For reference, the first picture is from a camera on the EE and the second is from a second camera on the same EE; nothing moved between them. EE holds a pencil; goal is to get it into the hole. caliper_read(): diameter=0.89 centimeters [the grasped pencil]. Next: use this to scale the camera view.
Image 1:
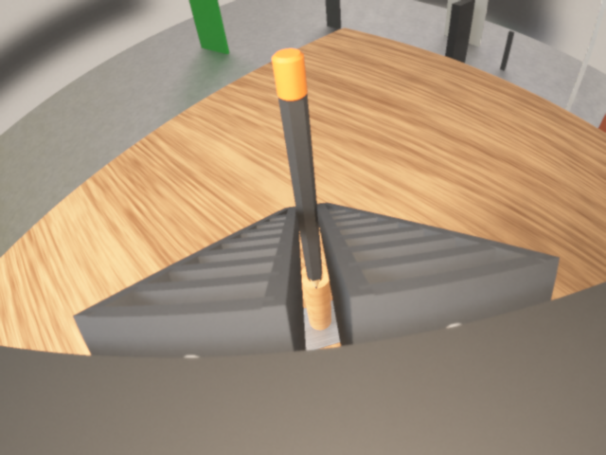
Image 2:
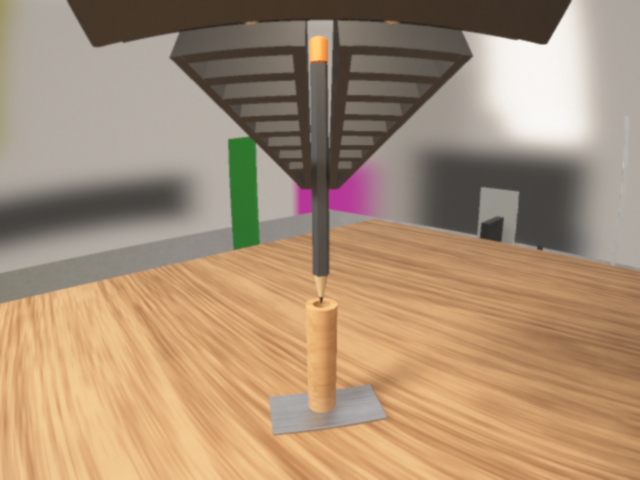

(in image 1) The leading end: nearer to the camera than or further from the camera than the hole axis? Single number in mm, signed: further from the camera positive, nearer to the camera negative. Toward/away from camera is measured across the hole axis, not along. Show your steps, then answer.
Image 1: leading end at (316, 288), hole at (315, 275)
Image 2: leading end at (321, 303), hole at (321, 304)
Let g be the gap along the axis, d the offset away from image 1's camera, and s the offset to the right in image 1
s ≈ -0.2 mm
In image 1 it looks -7.4 mm out along the axis: 0.48 g + 0.88 d = -7.4
In image 2 it looks 0.5 mm out along the axis: 0.91 g + 0.42 d = 0.5
Solving: g = 5.9 mm, d = -11.6 mm
Answer: -11.6
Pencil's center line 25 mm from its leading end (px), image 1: (313, 266)
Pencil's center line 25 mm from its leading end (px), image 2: (320, 258)
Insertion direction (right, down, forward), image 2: [0.01, 0.97, 0.24]
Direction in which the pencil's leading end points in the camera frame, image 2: [0.01, 0.97, 0.24]
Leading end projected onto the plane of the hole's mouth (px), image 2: (321, 313)
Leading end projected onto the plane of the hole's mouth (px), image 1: (316, 292)
